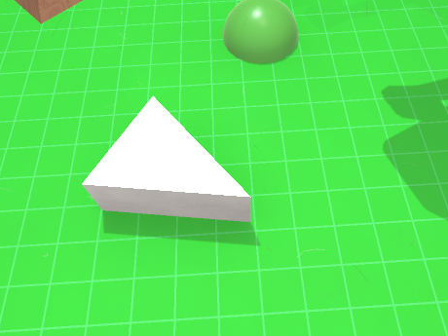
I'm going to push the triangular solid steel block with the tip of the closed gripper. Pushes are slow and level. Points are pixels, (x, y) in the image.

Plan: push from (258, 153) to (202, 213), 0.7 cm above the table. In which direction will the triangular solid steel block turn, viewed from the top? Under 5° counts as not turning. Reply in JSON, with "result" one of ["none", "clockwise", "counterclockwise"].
{"result": "clockwise"}
